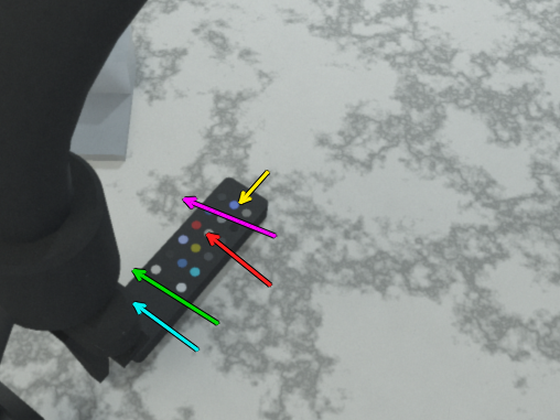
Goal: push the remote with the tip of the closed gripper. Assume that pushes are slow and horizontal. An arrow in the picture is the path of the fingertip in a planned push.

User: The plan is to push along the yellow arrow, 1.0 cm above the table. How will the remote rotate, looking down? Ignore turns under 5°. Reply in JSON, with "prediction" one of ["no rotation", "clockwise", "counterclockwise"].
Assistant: {"prediction": "no rotation"}
